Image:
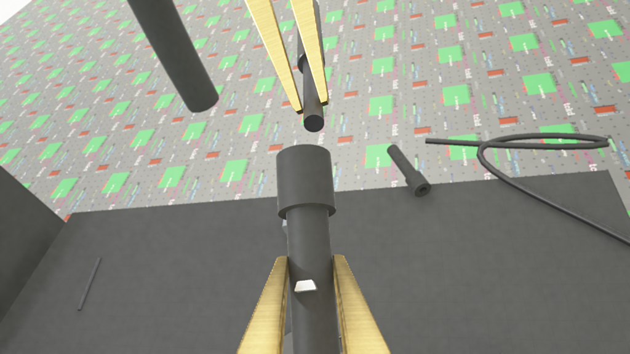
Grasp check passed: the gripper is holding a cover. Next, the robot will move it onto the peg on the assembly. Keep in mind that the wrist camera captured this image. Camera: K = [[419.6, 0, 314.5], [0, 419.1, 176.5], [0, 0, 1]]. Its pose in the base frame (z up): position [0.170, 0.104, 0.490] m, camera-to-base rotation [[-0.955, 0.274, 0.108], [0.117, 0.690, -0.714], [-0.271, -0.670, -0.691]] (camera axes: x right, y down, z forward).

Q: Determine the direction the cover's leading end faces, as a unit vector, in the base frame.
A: [-0.14, -0.92, 0.36]

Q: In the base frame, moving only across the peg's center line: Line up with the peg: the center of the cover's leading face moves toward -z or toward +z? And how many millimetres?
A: -z, 1.0 mm

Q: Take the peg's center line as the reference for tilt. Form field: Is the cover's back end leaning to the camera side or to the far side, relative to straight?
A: The back end leans 27° to the far side.

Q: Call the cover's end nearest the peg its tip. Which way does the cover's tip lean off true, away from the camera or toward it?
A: Toward

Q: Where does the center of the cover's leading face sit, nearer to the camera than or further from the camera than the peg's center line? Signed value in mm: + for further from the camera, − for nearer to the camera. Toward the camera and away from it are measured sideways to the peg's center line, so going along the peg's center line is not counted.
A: +0.2

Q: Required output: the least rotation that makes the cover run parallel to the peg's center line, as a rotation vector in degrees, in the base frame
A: [27, -2, 5]

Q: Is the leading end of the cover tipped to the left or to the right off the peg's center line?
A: Left

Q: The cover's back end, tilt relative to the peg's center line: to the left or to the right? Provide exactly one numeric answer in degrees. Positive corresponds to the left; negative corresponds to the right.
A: -2
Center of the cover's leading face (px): (303, 156)
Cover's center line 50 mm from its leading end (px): (313, 301)
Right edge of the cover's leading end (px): (330, 154)
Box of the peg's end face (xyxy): [303, 114, 324, 132]
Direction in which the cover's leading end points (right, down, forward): [-0.07, -0.92, 0.40]
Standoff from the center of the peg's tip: 21.5 mm
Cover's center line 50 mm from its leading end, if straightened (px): (304, 269)
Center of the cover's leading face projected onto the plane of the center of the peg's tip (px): (303, 124)
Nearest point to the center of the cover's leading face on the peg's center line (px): (315, 155)
